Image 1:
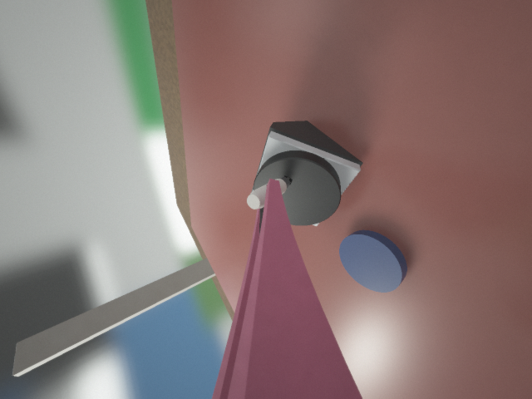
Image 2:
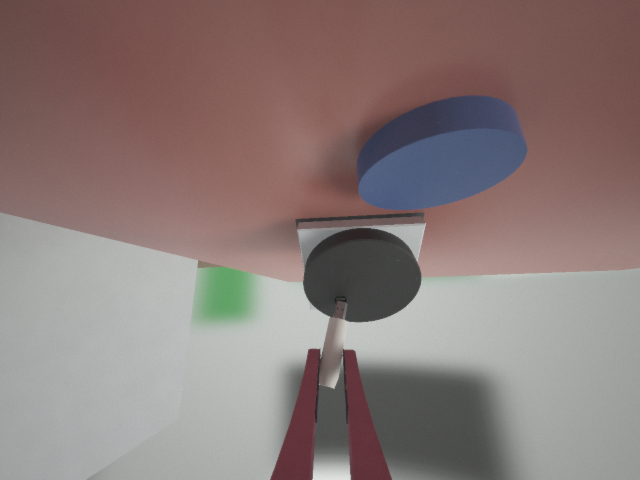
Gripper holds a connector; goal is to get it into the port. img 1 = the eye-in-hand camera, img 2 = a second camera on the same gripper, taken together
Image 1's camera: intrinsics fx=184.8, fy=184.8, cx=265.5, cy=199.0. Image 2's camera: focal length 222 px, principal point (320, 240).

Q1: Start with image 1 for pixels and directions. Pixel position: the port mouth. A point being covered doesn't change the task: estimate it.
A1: (287, 180)
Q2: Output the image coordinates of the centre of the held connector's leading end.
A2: (285, 182)
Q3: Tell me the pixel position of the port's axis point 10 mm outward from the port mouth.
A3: (285, 187)
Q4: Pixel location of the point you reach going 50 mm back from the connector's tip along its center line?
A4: (253, 201)
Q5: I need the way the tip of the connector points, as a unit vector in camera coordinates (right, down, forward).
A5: [0.49, -0.32, 0.81]
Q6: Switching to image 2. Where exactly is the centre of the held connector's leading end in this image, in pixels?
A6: (341, 302)
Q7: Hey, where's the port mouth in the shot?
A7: (340, 299)
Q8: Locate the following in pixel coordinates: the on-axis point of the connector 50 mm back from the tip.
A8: (326, 385)
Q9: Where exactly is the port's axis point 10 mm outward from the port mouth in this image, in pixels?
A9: (341, 311)
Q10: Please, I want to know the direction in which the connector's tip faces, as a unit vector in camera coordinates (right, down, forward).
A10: [0.23, -0.81, 0.54]
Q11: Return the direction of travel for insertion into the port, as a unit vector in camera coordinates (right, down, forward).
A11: [0.04, -0.57, 0.82]
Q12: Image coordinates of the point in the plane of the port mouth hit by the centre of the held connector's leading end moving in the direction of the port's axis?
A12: (341, 300)
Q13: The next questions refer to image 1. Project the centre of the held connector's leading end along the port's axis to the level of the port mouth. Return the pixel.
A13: (286, 181)
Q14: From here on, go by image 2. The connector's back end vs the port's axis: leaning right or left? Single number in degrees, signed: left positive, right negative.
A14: +13.1
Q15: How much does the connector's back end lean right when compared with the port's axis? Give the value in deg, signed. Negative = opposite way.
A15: -13.1
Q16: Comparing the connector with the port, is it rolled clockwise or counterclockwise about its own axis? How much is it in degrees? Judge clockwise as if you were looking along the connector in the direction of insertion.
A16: clockwise, 3.0°
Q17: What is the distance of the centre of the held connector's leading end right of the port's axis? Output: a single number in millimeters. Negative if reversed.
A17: +1
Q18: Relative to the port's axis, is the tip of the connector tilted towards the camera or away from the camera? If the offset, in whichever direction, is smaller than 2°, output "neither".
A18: towards
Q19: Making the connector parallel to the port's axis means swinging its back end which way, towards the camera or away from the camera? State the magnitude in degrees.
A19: towards, 20.5°
